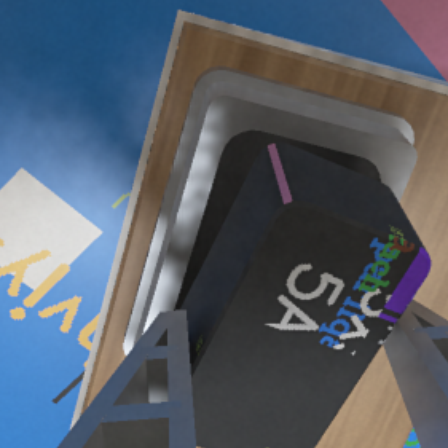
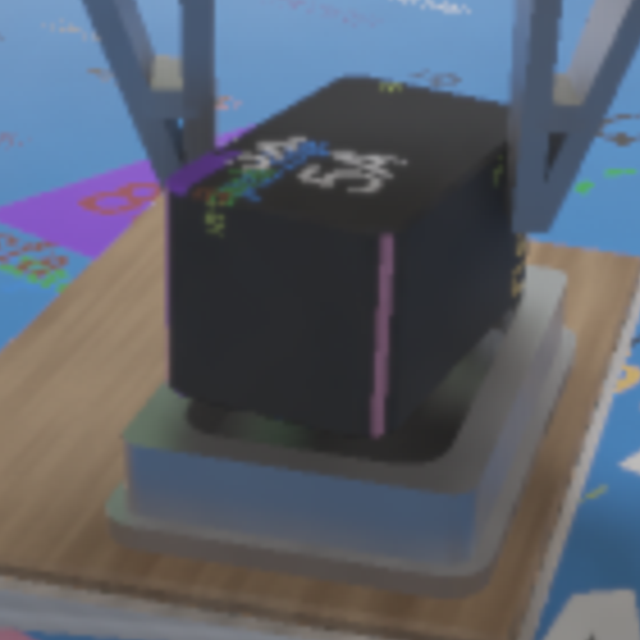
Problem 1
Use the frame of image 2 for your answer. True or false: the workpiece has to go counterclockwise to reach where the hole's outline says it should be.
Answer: True.

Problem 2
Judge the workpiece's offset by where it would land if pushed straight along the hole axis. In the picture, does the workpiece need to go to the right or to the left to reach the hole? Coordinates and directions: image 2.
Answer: It needs to go to the right.

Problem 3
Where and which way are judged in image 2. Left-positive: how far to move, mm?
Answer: -1.3 mm

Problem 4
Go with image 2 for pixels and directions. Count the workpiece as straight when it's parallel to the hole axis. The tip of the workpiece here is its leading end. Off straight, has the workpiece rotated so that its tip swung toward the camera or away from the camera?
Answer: Toward the camera

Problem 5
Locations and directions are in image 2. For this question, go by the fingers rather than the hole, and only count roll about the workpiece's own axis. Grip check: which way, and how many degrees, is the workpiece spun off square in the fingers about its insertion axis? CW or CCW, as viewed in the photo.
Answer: CW 26°

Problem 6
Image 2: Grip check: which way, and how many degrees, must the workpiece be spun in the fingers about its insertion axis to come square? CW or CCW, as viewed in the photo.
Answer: CCW 26°
